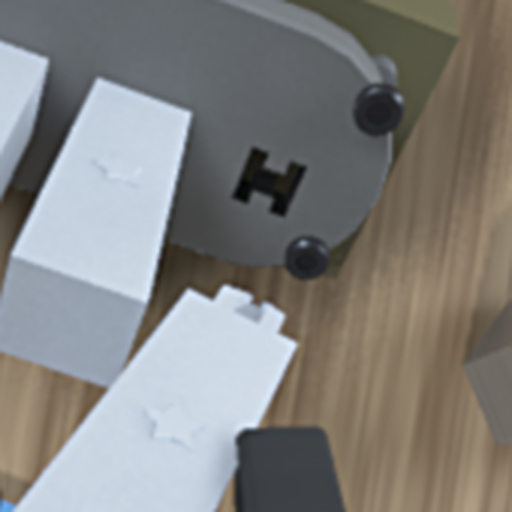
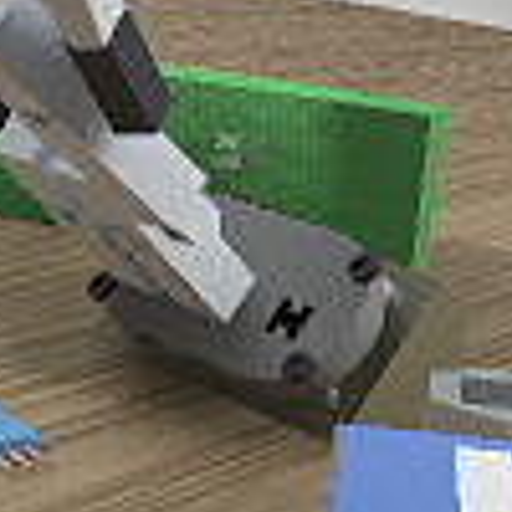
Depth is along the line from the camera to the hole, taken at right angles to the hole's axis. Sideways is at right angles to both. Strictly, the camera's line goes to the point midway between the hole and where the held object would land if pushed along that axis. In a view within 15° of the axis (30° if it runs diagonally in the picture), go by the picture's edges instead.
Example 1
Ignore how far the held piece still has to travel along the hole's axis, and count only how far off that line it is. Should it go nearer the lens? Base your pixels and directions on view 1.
Yes

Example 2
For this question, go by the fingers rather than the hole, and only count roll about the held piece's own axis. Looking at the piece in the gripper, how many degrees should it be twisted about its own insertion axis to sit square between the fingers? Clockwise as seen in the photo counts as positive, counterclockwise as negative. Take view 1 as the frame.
-20°

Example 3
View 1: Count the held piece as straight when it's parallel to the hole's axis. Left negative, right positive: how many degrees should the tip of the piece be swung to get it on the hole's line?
-13°

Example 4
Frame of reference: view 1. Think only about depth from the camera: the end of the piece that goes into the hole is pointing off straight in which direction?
Away from the camera
